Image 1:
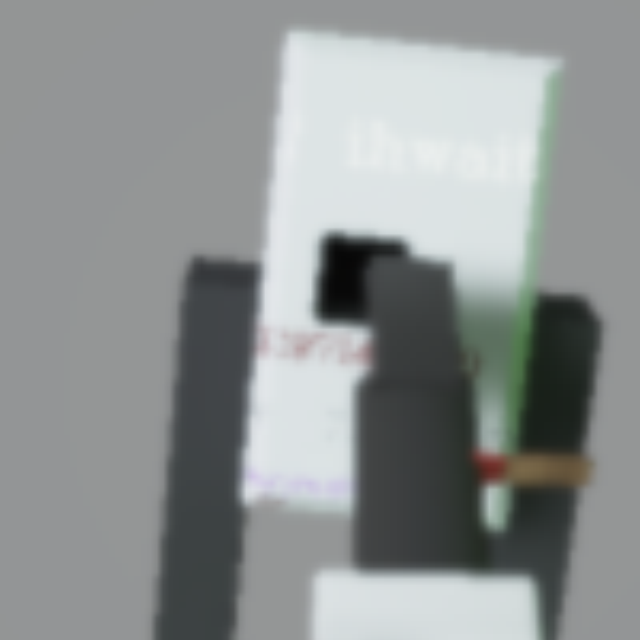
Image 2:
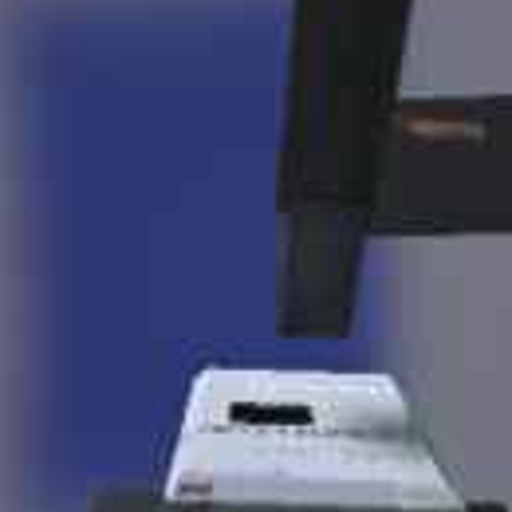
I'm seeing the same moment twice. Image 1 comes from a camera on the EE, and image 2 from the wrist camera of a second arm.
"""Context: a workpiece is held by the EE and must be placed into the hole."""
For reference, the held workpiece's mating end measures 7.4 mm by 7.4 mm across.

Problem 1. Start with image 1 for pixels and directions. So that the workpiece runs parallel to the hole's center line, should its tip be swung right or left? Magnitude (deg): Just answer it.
Left, 1°
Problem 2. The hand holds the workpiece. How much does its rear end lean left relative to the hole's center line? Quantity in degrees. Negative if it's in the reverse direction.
1
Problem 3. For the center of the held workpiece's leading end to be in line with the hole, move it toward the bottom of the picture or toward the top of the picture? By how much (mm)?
Down, 0.7 mm
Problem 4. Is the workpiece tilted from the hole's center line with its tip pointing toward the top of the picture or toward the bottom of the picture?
Up
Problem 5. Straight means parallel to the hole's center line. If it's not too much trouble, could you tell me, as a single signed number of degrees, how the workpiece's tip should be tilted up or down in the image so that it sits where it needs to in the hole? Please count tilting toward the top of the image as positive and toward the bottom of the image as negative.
-30°
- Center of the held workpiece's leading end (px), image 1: (409, 288)
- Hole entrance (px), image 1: (362, 281)
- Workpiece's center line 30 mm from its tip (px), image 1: (420, 528)
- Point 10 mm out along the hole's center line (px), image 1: (364, 296)
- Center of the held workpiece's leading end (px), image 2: (311, 315)
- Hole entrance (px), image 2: (271, 413)
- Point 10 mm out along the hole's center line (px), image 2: (274, 321)
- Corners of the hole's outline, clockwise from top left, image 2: (232, 402), (309, 405), (312, 425), (230, 422)
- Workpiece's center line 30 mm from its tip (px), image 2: (345, 57)
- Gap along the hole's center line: 10.5 mm
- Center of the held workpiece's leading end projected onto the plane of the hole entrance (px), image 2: (307, 412)
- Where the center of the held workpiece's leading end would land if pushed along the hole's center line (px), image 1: (404, 274)
